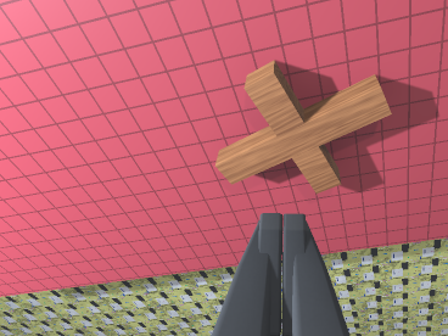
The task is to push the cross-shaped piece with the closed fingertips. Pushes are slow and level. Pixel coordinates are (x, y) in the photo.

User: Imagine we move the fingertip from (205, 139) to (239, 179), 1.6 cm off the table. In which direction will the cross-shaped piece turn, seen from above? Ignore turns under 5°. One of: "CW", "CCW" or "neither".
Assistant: CCW
